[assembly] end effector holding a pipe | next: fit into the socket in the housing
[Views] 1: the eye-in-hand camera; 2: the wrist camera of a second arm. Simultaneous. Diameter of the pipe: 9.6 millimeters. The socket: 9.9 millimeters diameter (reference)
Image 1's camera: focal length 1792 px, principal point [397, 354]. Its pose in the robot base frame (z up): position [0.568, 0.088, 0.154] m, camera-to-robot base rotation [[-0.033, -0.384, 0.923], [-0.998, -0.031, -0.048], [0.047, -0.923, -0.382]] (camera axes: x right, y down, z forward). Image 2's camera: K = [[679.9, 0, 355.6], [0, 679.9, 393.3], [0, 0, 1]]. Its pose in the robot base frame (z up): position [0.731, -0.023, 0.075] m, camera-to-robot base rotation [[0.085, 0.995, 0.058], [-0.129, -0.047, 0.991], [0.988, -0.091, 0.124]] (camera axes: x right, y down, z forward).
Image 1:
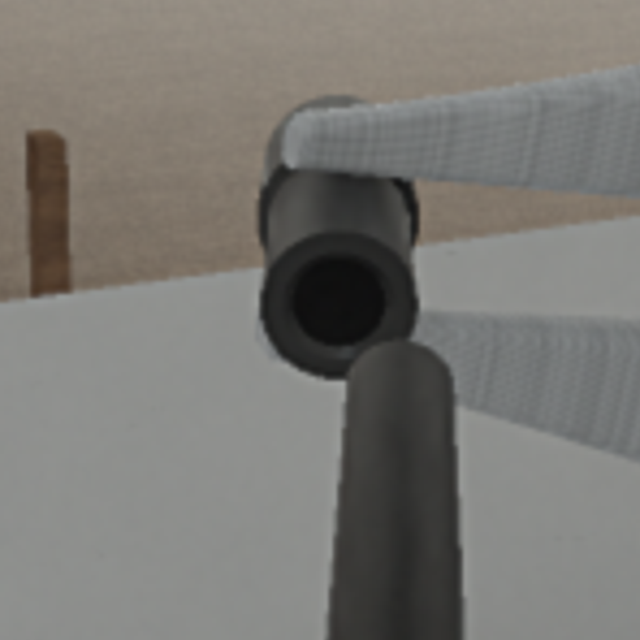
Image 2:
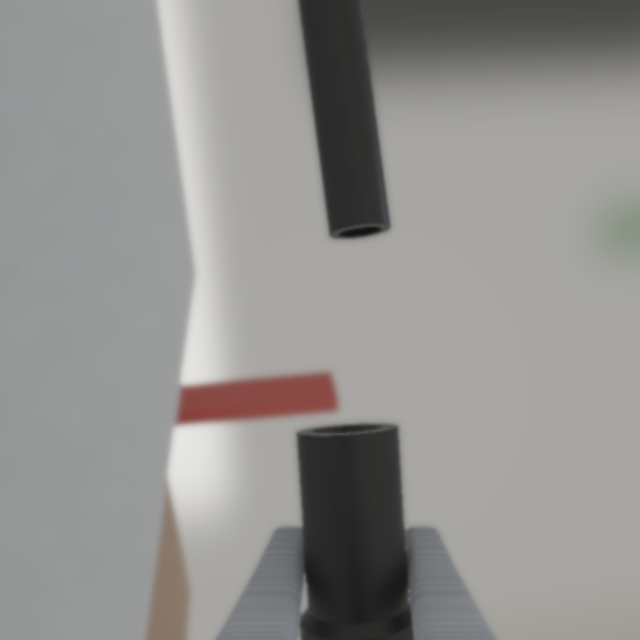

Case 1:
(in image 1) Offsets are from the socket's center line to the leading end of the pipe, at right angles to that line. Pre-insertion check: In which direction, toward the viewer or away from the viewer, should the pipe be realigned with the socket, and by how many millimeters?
Away from the viewer, 2.8 mm
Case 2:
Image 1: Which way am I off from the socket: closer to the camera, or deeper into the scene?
Closer to the camera.
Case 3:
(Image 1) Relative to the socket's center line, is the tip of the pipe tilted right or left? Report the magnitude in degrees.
right, 3 degrees
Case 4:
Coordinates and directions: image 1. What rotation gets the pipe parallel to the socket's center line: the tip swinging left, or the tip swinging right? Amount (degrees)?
left, 3 degrees
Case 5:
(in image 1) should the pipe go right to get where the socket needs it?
no
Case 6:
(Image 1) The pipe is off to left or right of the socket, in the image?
Right
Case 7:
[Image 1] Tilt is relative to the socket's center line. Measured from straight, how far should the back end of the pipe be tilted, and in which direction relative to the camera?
4°, toward the camera
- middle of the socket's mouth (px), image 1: [339, 306]
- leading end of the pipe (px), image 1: [400, 389]
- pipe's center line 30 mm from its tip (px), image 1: [396, 570]
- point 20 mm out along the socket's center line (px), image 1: [339, 378]
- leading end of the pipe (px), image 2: [360, 232]
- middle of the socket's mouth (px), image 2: [347, 428]
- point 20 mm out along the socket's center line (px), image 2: [339, 303]
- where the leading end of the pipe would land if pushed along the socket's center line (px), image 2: [372, 430]
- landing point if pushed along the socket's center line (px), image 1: [390, 279]
